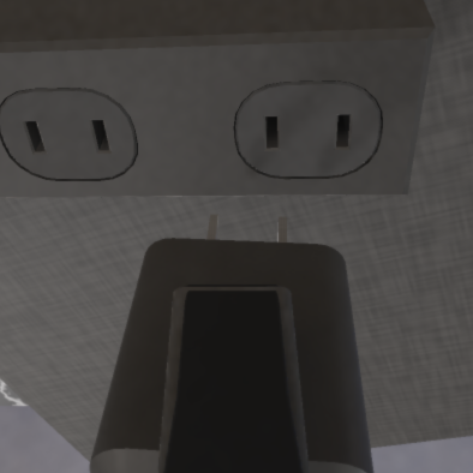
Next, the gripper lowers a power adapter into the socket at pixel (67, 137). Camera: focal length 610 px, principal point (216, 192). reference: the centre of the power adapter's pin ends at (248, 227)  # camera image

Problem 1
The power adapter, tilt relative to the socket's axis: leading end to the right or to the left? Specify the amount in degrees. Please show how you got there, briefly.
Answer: Leading end at (248, 227)
10 mm back along its center line: (245, 263)
If it were straight, that would be at (246, 266)
The difference has a component of 1.3 px to the left
At about 5.59 px/mm, that's 1.3 / 5.59 = 0.2 mm
Its rear end leans asin(0.2 / 10) = 1° that way, so its leading end points to the right
Final answer: Right, 1 deg
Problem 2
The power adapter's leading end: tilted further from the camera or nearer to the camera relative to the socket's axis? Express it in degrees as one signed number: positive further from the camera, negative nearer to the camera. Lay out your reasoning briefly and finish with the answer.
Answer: If it were straight, the power adapter would be seen about 44° from end-on
It's seen about 39° from end-on
Its rear end leans 44 - 39 = 5° nearer to the camera, so its leading end points further from the camera
Final answer: 5
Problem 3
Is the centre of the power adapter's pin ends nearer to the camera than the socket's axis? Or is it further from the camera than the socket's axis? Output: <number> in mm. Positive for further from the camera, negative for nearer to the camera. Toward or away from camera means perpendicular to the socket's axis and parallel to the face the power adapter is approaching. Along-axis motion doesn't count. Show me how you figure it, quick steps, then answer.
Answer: Leading end at (248, 227), socket at (67, 137)
Gap along the axis ≈ 7.2 mm
Pushed straight in, it lands at (249, 202)
Its miss has a component of 21.6 px further from the camera
Scale that way ≈ 4.0 px/mm
Offset = 21.6 / 4.0 = 5.4 mm
Final answer: 5.4
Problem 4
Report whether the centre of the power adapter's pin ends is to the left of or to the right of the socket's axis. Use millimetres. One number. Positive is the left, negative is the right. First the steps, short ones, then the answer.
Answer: Leading end at (248, 227), socket at (67, 137)
Gap along the axis ≈ 7.2 mm
Pushed straight in, it lands at (249, 202)
Its miss has a component of 191.8 px to the right
Scale that way ≈ 5.2 px/mm
Offset = 191.8 / 5.2 = 36.9 mm
Final answer: -36.9
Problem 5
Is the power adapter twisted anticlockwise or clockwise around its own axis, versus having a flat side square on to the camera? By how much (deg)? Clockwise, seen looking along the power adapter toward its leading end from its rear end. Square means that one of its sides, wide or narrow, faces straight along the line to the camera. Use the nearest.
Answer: Anticlockwise, 2 deg
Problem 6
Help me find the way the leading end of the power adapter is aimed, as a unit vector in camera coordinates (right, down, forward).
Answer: [0.08, -0.58, 0.81]
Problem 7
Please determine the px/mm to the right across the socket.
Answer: 5.4
